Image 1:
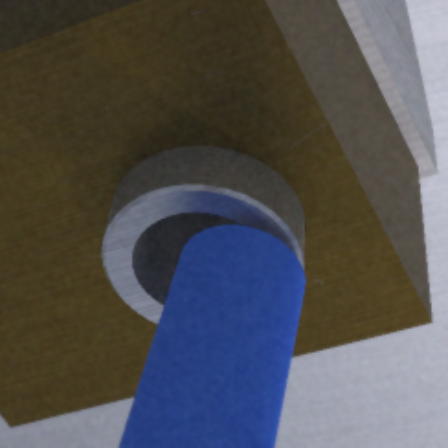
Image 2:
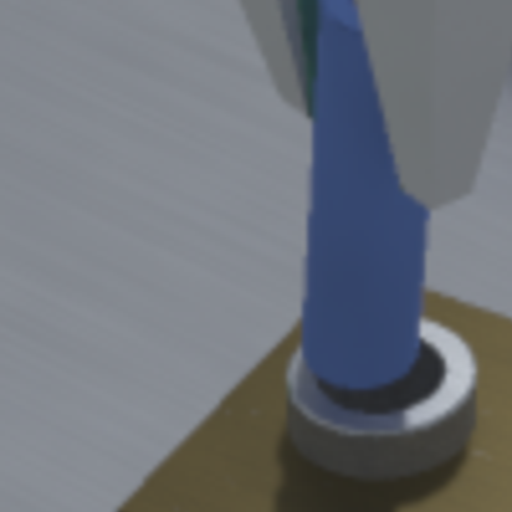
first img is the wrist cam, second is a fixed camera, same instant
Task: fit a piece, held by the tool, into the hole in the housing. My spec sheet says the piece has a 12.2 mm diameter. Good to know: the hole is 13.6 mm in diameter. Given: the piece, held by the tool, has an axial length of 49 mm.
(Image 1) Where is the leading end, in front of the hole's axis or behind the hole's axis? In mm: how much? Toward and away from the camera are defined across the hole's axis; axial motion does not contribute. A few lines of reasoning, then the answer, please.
Image 1: leading end at (241, 274), hole at (201, 266)
Image 2: leading end at (359, 346), hole at (381, 372)
Let g be the gap along the axis, d the offset away from image 1's camera, and s the offset to the right in image 1
s ≈ 3.9 mm
In image 1 it looks 0.2 mm out along the axis: 0.69 g + 0.72 d - 0.02 s = 0.2
In image 2 it looks -2.2 mm across the axis (right is positive): 0.89 d - 0.46 s = -2.2
Solving: g = 0.9 mm, d = -0.5 mm
Answer: In front, 0.5 mm

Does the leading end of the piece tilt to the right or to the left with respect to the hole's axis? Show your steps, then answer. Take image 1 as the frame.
Leading end at (241, 274)
20 mm back along its center line: (198, 442)
If it were straight, that would be at (225, 446)
The difference has a component of 27.2 px to the left
At about 12.28 px/mm, that's 27.2 / 12.28 = 2.2 mm
Its tail end leans asin(2.2 / 20) = 6° that way, so its leading end points to the right
Answer: Right

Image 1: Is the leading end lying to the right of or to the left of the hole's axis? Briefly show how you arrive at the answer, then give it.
Leading end at (241, 274), hole at (201, 266)
Gap along the axis ≈ 0.8 mm
Pushed straight in, it lands at (242, 268)
Its miss has a component of 41.0 px to the right
Scale that way ≈ 10.39 px/mm
Offset = 41.0 / 10.39 = 3.9 mm
Answer: Right
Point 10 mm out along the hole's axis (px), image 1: (190, 344)
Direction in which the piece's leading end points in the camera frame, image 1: [0.24, -0.51, 0.83]
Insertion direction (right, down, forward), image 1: [0.13, -0.52, 0.84]
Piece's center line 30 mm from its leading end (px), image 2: (373, 137)
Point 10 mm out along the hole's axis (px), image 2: (380, 298)
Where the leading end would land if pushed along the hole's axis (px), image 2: (359, 353)
